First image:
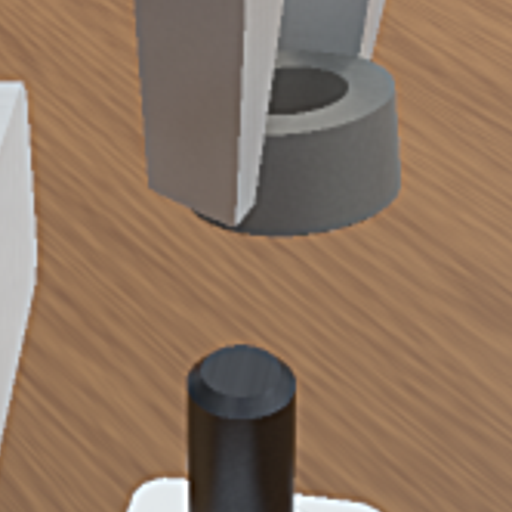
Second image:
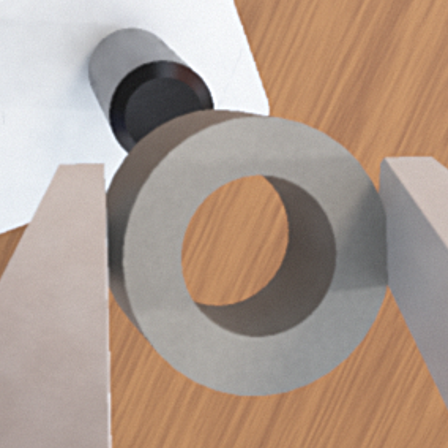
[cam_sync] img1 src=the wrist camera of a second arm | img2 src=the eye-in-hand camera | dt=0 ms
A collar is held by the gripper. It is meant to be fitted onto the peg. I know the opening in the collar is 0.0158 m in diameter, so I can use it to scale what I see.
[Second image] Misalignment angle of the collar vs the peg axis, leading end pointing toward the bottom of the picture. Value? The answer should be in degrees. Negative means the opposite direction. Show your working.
Leading end at [219, 233]
10 mm back along its center line: [248, 249]
If it were straight, that would be at [239, 264]
The difference has a component of 14.1 px toward the top of the picture
At about 9.54 px/mm, that's 14.1 / 9.54 = 1.5 mm
Its back end leans asin(1.5 / 10) = 9° that way, so its leading end points toward the bottom of the picture
So: 9

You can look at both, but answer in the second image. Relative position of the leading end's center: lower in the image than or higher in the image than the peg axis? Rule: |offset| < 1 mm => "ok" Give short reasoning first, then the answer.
Leading end at [219, 233], peg at [164, 116]
Gap along the axis ≈ 29.7 mm
Pushed straight on, it lands at [175, 164]
Its miss has a component of 48.2 px toward the bottom of the picture
Scale that way ≈ 7.17 px/mm
Offset = 48.2 / 7.17 = 6.7 mm
So: lower

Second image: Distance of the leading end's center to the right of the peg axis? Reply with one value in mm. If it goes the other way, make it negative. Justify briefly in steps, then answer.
Leading end at [219, 233], peg at [164, 116]
Gap along the axis ≈ 29.7 mm
Pushed straight on, it lands at [175, 164]
Its miss has a component of 11.9 px right
Scale that way ≈ 7.27 px/mm
Offset = 11.9 / 7.27 = 1.6 mm
So: 1.6

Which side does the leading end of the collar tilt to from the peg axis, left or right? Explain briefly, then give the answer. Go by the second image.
Leading end at [219, 233]
10 mm back along its center line: [248, 249]
If it were straight, that would be at [239, 264]
The difference has a component of 9.2 px right
At about 9.8 px/mm, that's 9.2 / 9.8 = 0.9 mm
Its back end leans asin(0.9 / 10) = 5° that way, so its leading end points left
So: left
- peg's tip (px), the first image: [241, 370]
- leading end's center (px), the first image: [293, 189]
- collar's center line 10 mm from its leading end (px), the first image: [287, 115]
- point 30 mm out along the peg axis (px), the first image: [240, 178]
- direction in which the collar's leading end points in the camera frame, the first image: [0.09, 0.96, 0.26]
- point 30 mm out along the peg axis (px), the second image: [206, 174]
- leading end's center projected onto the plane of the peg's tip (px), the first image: [291, 380]
